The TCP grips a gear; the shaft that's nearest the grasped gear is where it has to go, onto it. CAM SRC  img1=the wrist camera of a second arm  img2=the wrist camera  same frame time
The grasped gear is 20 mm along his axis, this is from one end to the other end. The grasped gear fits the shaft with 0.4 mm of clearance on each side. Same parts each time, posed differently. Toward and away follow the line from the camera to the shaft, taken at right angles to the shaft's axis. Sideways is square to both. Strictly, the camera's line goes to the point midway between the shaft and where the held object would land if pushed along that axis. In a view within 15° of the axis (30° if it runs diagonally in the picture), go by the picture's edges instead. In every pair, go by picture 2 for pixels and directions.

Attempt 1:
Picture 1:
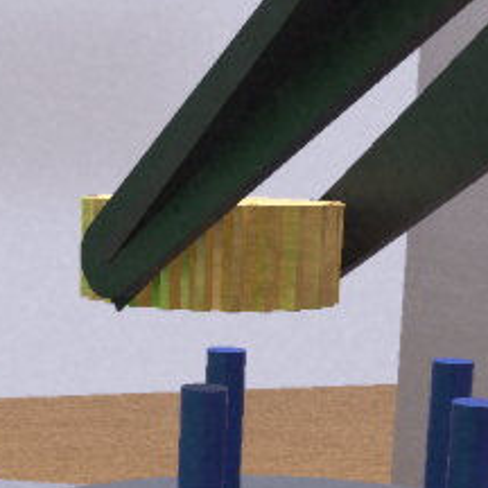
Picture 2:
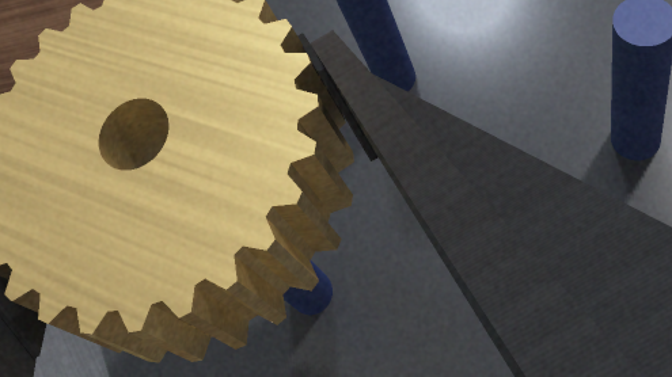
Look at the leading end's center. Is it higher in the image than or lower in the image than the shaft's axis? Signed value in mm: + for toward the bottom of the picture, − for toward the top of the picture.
0
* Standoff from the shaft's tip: 19 mm

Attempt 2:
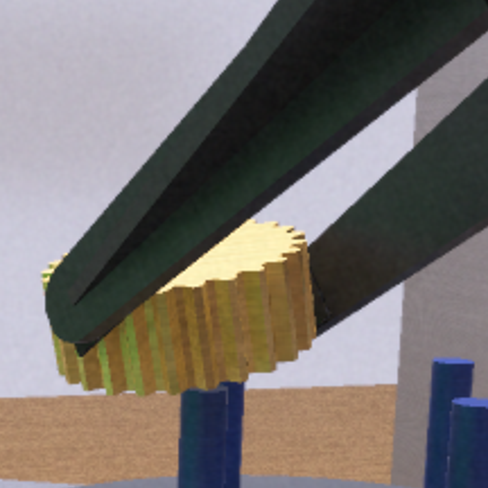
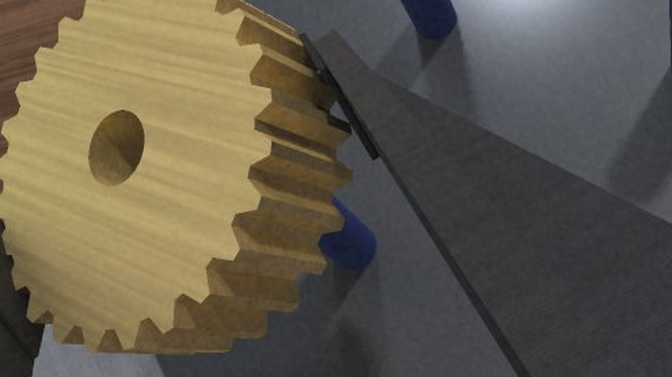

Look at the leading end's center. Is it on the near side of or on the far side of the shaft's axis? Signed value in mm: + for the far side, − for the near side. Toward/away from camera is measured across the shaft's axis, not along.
2
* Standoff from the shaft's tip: 9 mm

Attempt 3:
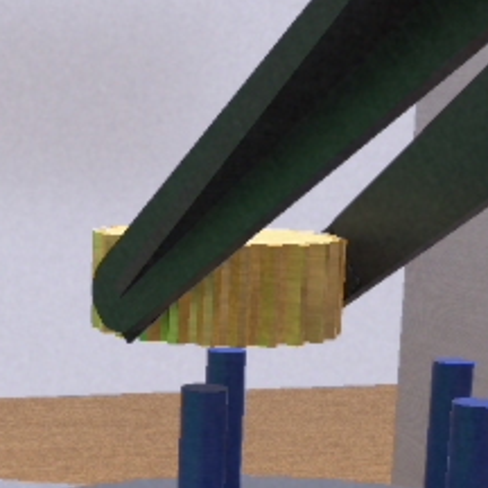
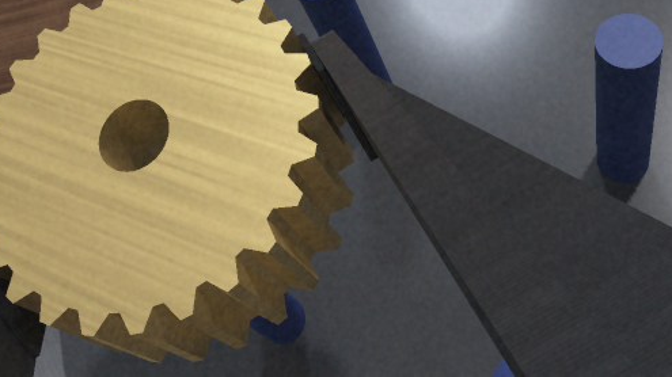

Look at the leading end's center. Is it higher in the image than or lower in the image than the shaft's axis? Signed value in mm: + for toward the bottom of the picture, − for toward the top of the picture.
-7
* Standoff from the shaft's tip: 12 mm
